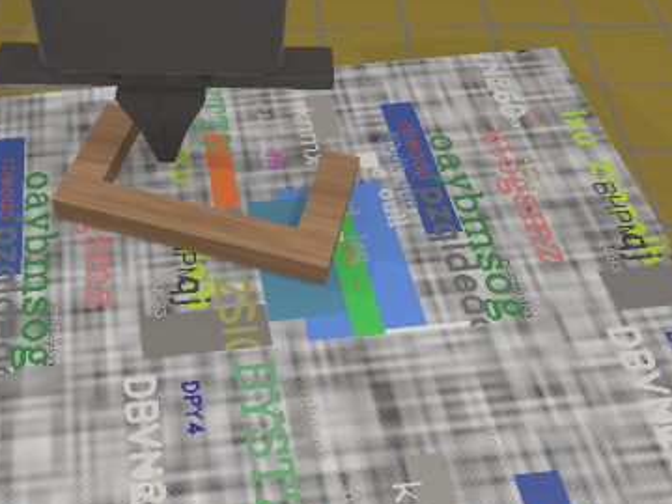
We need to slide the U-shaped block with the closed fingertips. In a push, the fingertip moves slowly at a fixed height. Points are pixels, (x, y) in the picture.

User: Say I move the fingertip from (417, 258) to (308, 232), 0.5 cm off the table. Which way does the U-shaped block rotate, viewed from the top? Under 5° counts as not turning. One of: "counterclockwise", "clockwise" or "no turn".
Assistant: no turn
